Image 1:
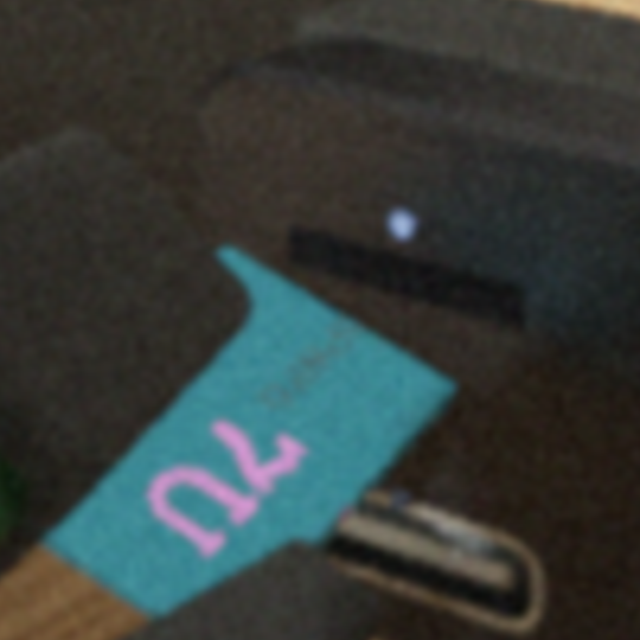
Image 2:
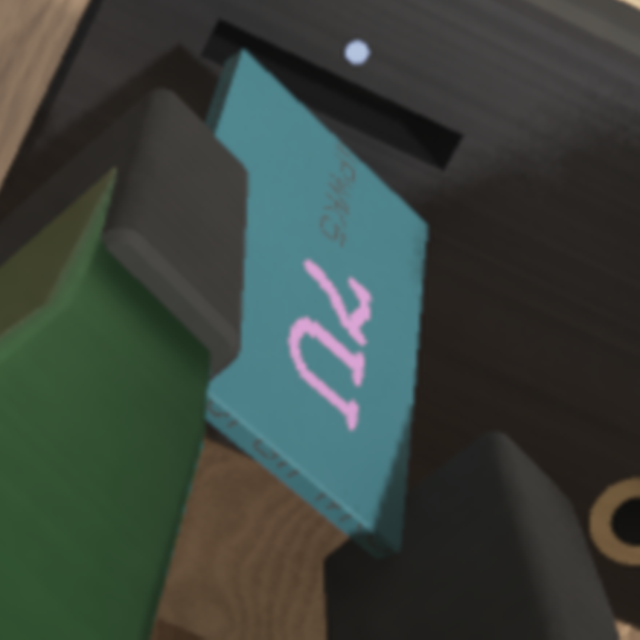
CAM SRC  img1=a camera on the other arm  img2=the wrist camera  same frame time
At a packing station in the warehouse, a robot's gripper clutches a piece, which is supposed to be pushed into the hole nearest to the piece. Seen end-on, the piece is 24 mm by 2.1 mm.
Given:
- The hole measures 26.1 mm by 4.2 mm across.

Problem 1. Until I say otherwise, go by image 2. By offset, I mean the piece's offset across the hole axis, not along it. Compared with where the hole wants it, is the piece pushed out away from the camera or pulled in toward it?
Pushed out
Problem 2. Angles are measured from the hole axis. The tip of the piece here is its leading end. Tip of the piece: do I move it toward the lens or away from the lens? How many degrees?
Away from the lens, 17°
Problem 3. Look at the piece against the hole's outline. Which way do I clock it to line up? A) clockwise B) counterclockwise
B
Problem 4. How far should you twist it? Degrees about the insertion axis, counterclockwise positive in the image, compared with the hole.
+21
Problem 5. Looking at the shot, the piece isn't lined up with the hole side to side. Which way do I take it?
Right
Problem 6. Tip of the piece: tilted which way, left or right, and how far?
12° to the right
